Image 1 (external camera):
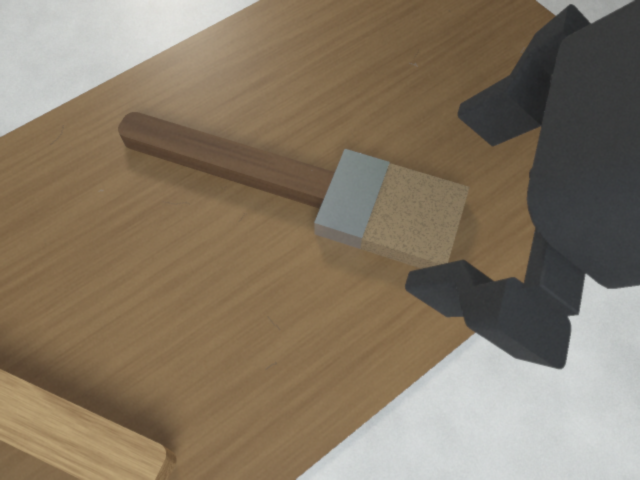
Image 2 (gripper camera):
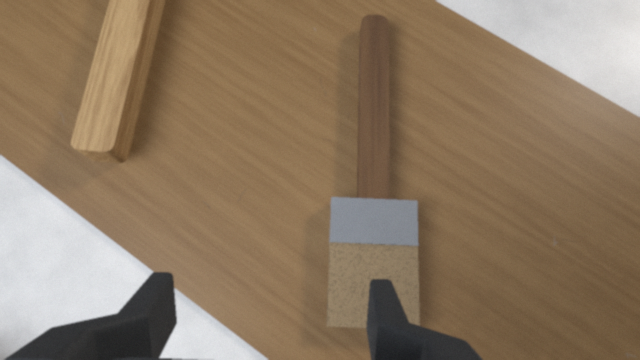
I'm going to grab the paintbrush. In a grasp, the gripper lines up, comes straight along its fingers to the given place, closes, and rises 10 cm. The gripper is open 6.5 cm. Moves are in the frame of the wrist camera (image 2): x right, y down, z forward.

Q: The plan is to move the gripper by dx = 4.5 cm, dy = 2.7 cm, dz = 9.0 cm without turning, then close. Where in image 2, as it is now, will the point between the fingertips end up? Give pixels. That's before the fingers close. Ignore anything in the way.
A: (373, 306)

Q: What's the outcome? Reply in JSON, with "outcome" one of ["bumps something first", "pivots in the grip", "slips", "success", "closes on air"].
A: {"outcome": "success"}

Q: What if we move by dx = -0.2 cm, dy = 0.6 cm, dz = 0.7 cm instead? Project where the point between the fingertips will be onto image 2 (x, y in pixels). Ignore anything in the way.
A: (268, 314)

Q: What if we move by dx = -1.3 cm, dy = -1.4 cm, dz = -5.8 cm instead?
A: (174, 315)

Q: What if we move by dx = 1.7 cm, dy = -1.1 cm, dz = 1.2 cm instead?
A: (320, 264)

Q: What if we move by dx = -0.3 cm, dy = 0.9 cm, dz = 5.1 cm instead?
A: (277, 291)

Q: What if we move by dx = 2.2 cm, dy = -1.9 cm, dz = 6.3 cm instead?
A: (332, 226)

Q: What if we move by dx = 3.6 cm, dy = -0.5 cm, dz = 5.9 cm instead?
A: (361, 256)

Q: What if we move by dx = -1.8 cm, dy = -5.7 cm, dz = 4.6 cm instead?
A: (242, 145)

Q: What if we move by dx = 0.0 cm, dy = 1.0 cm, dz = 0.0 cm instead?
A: (271, 332)
